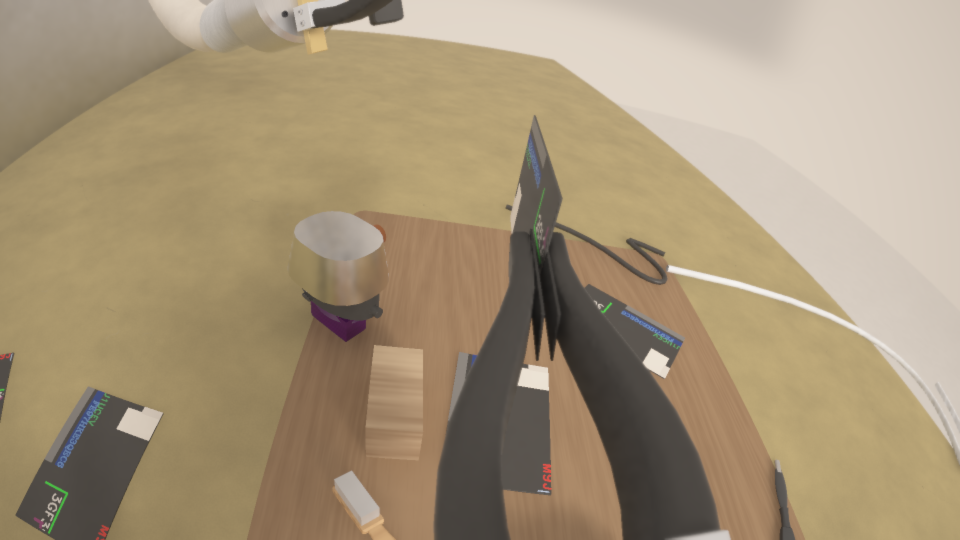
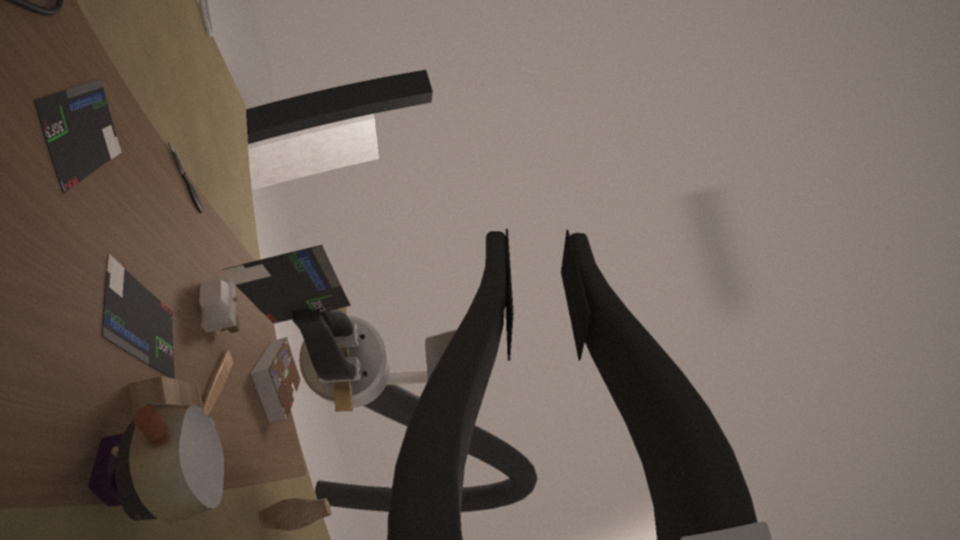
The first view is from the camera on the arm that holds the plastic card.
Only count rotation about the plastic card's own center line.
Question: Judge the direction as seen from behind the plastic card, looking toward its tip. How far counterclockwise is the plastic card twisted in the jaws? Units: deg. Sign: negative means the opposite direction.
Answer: -9
